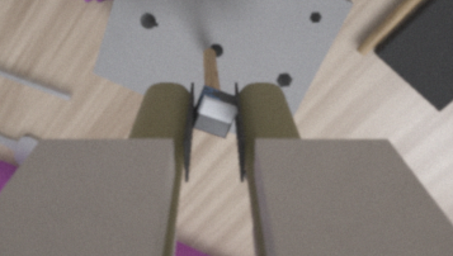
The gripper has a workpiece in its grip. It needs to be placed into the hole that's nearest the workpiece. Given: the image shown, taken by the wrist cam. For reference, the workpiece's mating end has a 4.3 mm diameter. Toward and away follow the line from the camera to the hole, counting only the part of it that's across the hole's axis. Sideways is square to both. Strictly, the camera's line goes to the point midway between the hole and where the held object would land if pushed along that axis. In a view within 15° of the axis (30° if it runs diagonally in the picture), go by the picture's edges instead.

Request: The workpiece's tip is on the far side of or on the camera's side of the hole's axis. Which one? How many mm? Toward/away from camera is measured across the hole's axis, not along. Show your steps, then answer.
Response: Tip at (209, 54), hole at (216, 50)
Gap along the axis ≈ 1.9 mm
Pushed straight in, it lands at (210, 52)
Its miss has a component of 5.1 px away from the camera
Scale that way ≈ 2.8 px/mm
Offset = 5.1 / 2.8 = 1.8 mm
Answer: far side, 1.8 mm
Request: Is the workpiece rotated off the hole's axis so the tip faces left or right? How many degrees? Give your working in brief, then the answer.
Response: Tip at (209, 54)
50 mm back along its center line: (215, 118)
If it were straight, that would be at (171, 117)
The difference has a component of 37.8 px right
At about 4.29 px/mm, that's 37.8 / 4.29 = 8.8 mm
Its back end leans asin(8.8 / 50) = 10° that way, so its tip points left
Answer: left, 10°
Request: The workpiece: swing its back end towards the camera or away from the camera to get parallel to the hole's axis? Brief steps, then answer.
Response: Tip at (209, 54)
50 mm back along its center line: (215, 118)
If it were straight, that would be at (171, 117)
The difference has a component of 19.0 px towards the camera
At about 3.8 px/mm, that's 19.0 / 3.8 = 5.0 mm
Its back end leans asin(5.0 / 50) = 6° that way, so its tip points away from the camera
Answer: away
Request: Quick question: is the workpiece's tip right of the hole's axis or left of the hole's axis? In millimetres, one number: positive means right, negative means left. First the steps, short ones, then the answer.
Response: Tip at (209, 54), hole at (216, 50)
Gap along the axis ≈ 1.9 mm
Pushed straight in, it lands at (210, 52)
Its miss has a component of 4.1 px left
Scale that way ≈ 2.97 px/mm
Offset = 4.1 / 2.97 = 1.4 mm
Answer: -1.4
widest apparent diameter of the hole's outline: 15 px
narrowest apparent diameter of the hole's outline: 14 px
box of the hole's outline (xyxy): [208, 43, 223, 57]
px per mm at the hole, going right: 3.0
